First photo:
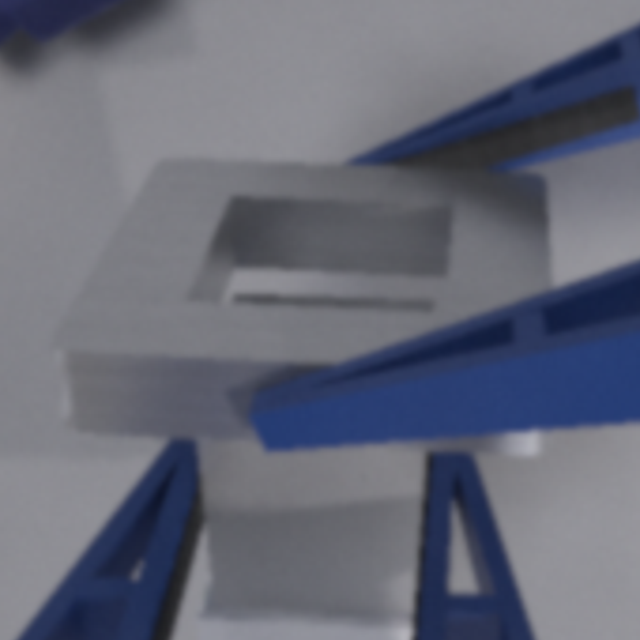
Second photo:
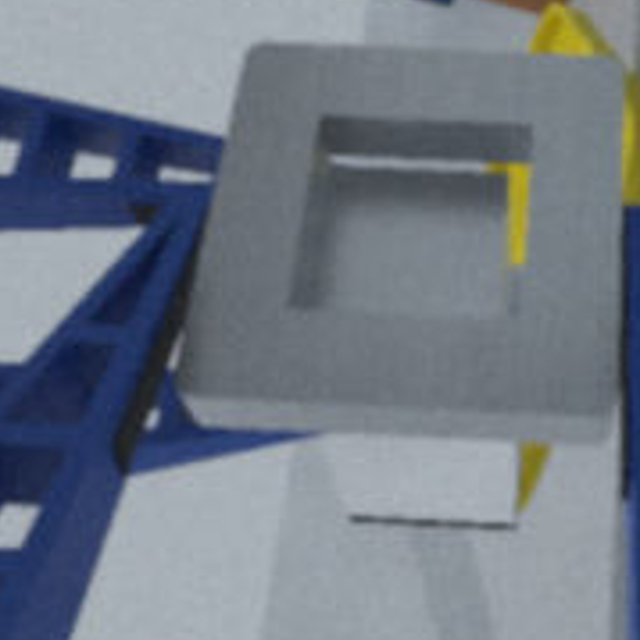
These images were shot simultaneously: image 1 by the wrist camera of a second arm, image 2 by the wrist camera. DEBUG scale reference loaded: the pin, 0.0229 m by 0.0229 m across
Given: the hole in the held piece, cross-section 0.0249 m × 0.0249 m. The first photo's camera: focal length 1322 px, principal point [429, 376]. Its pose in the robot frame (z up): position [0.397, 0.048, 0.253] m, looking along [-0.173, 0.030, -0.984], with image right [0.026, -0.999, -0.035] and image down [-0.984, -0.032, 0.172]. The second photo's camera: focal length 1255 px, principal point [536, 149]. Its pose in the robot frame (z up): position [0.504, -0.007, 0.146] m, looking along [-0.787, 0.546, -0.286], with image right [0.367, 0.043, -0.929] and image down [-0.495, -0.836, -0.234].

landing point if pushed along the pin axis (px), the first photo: [331, 338]
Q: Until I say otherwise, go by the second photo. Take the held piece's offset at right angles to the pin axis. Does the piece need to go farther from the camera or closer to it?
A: Farther from the camera, by 1.2 mm.
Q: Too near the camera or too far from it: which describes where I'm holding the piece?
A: Too near the camera.
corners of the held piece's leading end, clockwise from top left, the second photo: [260, 83], [619, 99], [613, 448], [188, 426]
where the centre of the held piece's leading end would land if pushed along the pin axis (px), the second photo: [422, 256]
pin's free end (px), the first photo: [322, 346]
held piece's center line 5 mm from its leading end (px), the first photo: [330, 283]
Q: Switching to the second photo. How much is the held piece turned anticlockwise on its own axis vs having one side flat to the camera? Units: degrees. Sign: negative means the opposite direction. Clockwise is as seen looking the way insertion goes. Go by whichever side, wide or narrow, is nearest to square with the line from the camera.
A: -14
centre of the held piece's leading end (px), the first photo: [330, 325]
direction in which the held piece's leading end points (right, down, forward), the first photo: [-0.02, 0.85, 0.52]
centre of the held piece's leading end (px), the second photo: [421, 249]
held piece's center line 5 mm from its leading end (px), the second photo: [418, 229]
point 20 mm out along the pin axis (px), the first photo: [316, 170]
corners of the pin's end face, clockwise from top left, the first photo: [234, 293], [434, 300], [423, 409], [193, 400]
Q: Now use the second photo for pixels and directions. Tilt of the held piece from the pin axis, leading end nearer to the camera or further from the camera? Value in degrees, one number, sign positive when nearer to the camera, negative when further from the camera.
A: -1
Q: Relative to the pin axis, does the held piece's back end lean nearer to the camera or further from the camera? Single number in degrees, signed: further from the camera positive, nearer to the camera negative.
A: -1
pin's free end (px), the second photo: [407, 249]
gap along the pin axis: 1.6 mm
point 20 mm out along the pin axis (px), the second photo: [391, 159]
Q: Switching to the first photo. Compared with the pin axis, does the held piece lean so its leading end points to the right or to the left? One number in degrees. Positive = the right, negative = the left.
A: -1
